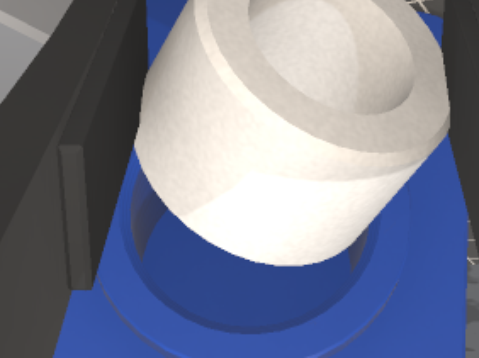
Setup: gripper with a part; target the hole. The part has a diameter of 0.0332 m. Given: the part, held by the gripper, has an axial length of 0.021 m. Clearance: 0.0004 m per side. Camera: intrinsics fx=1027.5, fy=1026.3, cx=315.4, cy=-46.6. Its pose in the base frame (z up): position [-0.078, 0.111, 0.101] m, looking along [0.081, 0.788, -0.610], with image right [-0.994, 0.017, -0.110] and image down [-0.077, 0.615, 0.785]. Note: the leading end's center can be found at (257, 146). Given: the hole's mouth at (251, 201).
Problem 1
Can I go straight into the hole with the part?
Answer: No. Tilt the part's back end 22 degrees left and 14 degrees towards the camera, pivoting on its leading end. Shift the part 1.3 mm away from the camera. Then guide it straight in.
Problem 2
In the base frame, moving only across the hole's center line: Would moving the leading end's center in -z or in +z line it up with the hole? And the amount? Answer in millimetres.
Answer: -z, 1.3 mm
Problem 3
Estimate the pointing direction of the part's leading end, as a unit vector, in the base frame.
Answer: [0.44, 0.87, 0.25]
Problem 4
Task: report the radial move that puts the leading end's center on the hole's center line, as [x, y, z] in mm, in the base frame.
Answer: [0.4, 0.0, -1.3]
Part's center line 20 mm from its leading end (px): (330, 43)
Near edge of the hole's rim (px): (243, 322)
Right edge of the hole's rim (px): (370, 208)
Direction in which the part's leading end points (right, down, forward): [-0.45, 0.69, 0.57]
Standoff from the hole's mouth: 19.8 mm
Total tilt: 25 degrees
